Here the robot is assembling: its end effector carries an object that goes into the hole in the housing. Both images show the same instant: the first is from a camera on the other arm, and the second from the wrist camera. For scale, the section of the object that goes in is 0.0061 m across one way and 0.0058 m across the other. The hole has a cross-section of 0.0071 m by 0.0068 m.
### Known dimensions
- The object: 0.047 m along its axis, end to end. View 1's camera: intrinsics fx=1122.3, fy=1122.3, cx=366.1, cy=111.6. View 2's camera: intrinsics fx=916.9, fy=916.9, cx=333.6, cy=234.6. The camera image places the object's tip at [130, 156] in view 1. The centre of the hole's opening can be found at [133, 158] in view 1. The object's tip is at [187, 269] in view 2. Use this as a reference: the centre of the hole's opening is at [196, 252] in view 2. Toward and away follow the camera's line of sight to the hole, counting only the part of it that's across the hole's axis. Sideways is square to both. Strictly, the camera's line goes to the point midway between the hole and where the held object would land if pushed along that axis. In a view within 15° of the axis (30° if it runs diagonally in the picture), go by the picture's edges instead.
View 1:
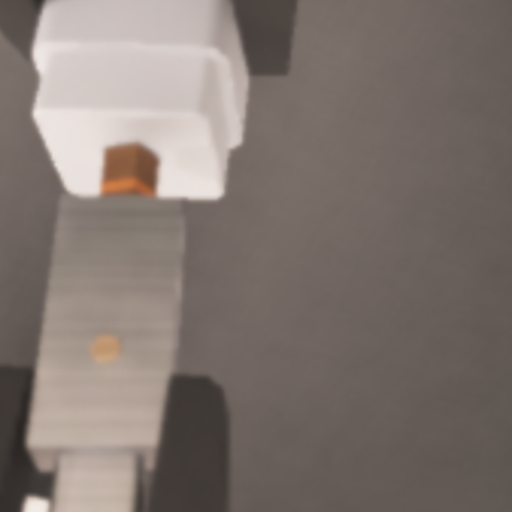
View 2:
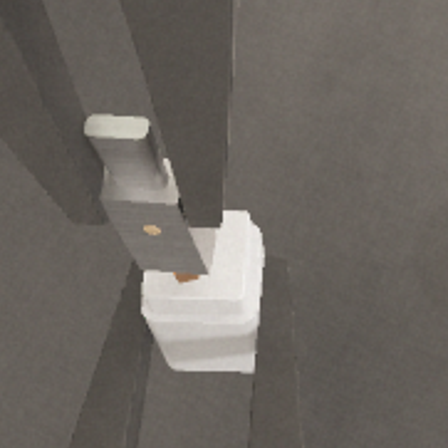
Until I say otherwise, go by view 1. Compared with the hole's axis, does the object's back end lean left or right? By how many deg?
3 degrees right

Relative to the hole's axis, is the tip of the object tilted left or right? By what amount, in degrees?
3 degrees left

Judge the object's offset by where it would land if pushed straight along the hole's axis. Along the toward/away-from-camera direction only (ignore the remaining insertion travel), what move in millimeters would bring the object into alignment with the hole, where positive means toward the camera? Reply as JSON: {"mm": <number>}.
{"mm": -4.7}

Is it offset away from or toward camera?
Toward

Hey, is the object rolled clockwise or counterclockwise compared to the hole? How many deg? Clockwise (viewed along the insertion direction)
5 degrees clockwise
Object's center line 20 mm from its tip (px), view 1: [113, 330]
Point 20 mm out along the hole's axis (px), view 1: [105, 324]
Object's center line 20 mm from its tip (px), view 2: [162, 218]
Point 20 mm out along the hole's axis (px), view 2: [179, 201]
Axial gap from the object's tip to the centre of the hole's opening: 2.5 mm
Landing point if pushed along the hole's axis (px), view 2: [189, 275]
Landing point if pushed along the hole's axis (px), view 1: [133, 137]

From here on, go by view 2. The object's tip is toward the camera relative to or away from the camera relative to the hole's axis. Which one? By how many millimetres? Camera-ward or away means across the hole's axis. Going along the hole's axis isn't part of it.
3.9 mm toward

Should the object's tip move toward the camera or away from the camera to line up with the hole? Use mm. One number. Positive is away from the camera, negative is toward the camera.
3.9
